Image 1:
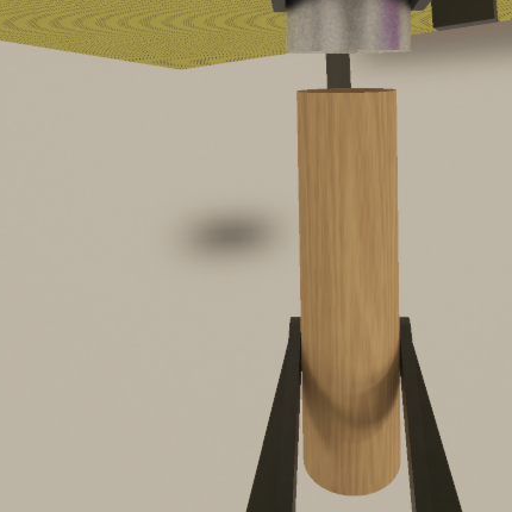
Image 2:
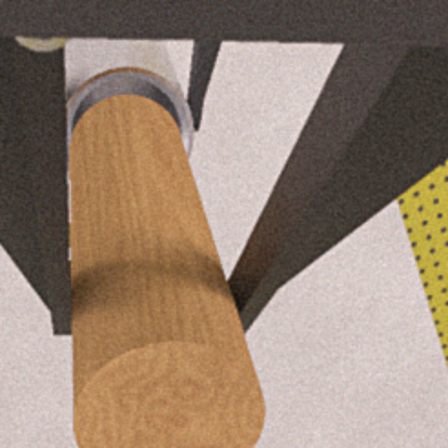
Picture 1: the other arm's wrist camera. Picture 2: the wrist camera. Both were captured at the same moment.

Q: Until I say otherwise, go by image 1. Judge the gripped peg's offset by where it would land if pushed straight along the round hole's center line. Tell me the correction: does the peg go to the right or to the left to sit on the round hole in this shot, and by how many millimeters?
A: To the right, 0.8 millimeters

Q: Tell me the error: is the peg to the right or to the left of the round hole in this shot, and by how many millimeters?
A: To the left, 0.8 millimeters
